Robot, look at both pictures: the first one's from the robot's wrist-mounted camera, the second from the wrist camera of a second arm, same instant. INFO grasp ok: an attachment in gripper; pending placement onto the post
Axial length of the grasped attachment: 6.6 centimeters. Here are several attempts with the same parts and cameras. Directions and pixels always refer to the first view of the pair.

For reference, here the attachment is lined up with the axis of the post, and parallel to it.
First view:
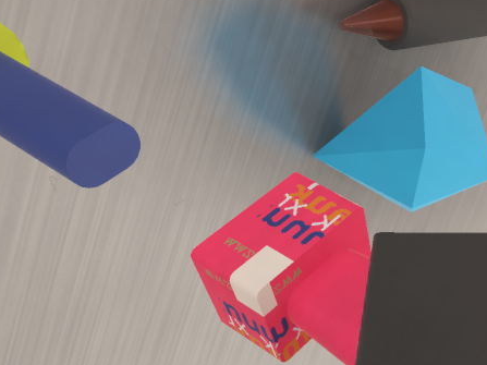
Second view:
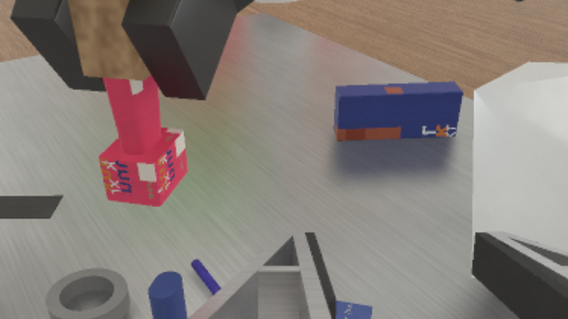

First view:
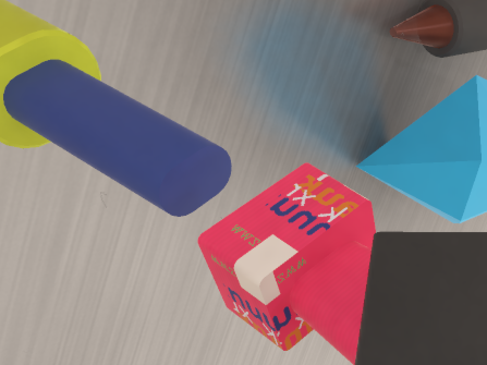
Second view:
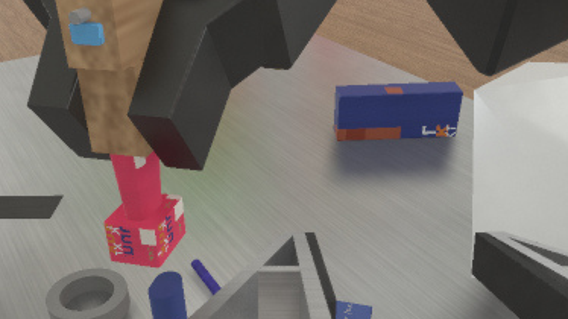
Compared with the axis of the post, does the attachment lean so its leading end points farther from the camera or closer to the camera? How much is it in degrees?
Farther, 1°
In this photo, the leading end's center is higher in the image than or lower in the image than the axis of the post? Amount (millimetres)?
Lower, 1.5 mm
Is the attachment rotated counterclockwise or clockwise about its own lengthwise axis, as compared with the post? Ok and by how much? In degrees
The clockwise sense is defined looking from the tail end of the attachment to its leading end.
0°
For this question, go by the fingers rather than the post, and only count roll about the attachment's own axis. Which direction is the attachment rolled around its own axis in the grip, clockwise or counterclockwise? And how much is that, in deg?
0°
